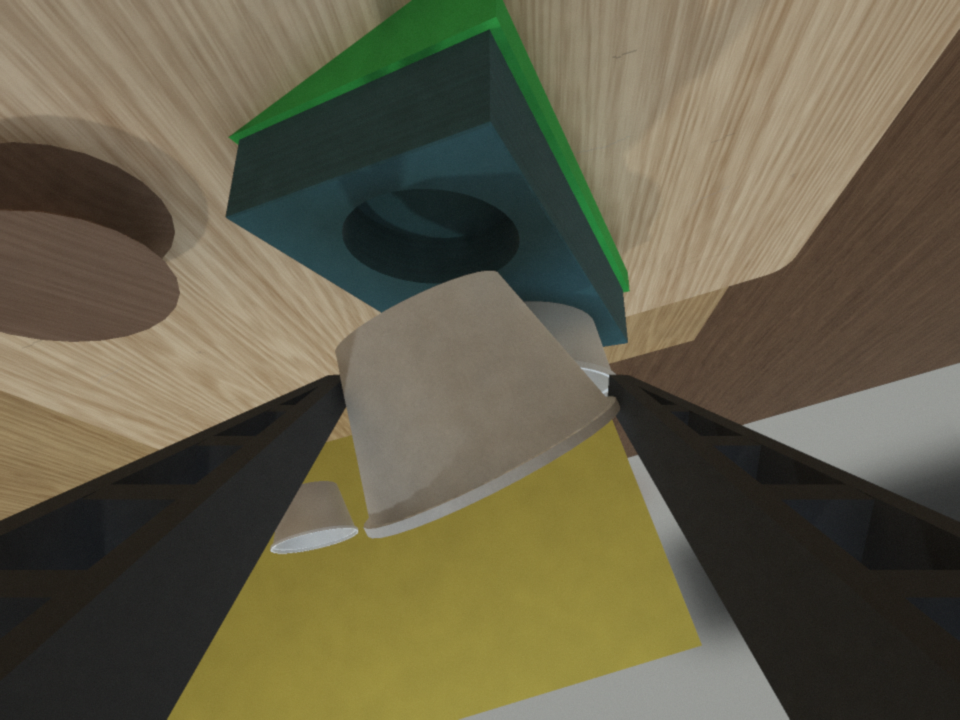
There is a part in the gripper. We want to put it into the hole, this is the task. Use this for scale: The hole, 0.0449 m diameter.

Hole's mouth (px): (431, 243)
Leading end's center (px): (419, 315)
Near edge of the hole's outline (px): (434, 189)
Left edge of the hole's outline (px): (342, 238)
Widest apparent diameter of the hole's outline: 178 px
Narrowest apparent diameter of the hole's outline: 94 px
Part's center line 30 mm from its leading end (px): (476, 431)
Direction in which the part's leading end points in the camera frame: [-0.45, -0.89, 0.06]
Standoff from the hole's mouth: 22.2 mm
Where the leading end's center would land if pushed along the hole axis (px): (422, 232)
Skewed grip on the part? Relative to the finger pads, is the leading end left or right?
Left
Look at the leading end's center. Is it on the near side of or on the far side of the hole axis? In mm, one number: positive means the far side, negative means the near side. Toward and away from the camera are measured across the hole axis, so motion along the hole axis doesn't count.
-5.1
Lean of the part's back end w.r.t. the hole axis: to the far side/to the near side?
Far side
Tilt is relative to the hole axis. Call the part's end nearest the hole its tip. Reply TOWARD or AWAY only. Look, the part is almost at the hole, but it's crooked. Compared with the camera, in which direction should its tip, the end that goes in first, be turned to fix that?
AWAY
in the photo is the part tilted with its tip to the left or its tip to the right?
left
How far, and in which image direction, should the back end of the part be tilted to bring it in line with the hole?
28° to the left
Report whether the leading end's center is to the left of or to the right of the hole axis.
Left
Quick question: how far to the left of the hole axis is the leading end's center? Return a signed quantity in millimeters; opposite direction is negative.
2.5
